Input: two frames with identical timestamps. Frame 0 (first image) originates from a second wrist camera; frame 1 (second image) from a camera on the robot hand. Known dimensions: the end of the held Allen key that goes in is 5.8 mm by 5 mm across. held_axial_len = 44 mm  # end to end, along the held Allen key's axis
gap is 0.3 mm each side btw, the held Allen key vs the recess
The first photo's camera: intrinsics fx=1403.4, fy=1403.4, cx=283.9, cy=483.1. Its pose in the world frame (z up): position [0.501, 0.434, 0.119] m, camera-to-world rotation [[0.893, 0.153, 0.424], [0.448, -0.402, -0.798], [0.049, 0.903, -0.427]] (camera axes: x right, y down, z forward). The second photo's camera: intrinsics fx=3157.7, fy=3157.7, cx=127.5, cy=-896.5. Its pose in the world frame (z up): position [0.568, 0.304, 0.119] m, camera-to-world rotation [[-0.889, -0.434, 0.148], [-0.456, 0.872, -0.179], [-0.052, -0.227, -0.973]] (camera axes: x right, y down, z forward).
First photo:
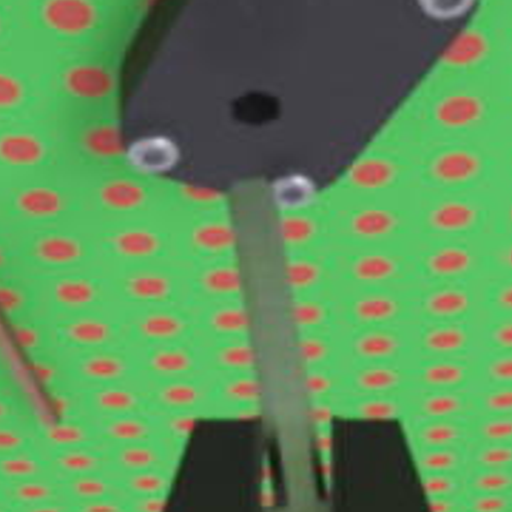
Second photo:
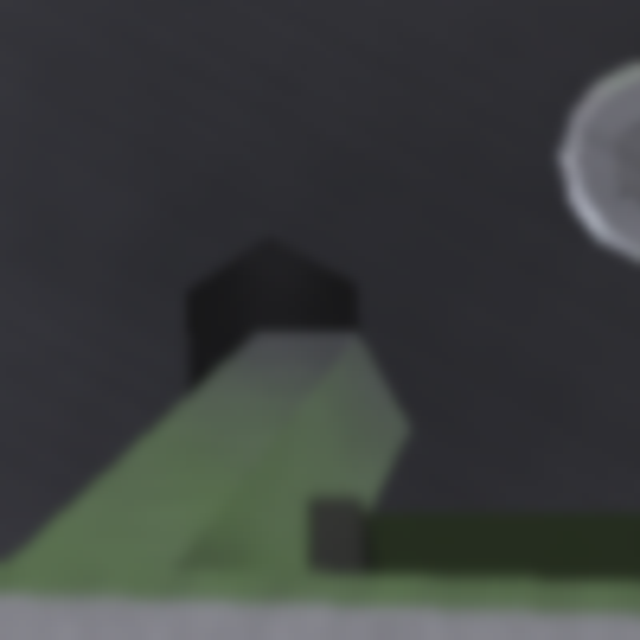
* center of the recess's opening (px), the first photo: (255, 108)
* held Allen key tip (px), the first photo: (249, 189)
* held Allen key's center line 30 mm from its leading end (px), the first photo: (288, 425)
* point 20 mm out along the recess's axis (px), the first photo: (262, 249)
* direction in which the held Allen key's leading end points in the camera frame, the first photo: [-0.15, -0.91, 0.38]
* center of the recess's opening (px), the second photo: (274, 340)
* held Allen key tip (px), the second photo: (310, 424)
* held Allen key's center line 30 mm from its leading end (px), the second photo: (169, 616)
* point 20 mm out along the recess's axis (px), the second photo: (269, 456)
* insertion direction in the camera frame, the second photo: [0.05, 0.23, 0.97]
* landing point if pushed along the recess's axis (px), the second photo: (308, 358)
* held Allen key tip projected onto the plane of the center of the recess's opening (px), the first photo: (246, 106)
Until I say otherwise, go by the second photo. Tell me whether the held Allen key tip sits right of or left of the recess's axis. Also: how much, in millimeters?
right, 1 mm
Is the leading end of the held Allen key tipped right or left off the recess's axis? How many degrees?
right, 6°
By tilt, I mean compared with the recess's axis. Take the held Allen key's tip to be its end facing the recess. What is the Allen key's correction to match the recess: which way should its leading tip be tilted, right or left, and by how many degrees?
Left, 6 degrees
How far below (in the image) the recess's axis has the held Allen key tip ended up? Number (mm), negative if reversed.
1
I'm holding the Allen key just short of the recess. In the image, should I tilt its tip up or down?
Up
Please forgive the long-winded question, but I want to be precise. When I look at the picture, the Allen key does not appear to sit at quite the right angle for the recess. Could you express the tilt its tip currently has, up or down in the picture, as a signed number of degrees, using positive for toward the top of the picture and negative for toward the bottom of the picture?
-3°
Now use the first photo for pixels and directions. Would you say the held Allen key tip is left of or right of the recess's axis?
left
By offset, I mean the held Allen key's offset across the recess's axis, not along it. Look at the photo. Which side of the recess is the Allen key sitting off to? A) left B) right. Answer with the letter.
A
